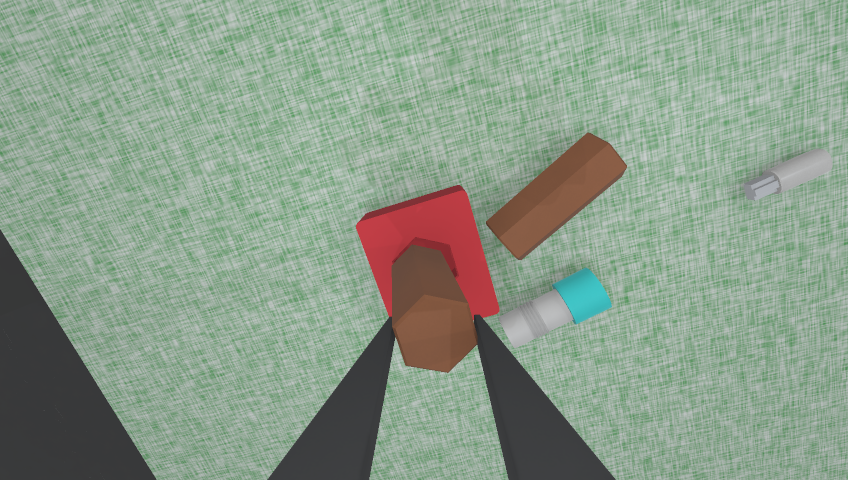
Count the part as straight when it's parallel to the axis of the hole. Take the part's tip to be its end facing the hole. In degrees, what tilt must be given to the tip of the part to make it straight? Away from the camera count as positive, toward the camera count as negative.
-2°
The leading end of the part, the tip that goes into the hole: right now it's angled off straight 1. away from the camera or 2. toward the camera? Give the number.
1
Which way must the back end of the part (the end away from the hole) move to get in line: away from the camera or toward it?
Away from the camera
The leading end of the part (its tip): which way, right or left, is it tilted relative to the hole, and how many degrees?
Left, 6°
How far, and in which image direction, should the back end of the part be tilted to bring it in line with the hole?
6° to the left
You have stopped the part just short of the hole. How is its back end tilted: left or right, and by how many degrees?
Right, 6°
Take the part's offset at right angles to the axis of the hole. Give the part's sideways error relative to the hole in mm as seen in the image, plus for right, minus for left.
-3.6 mm
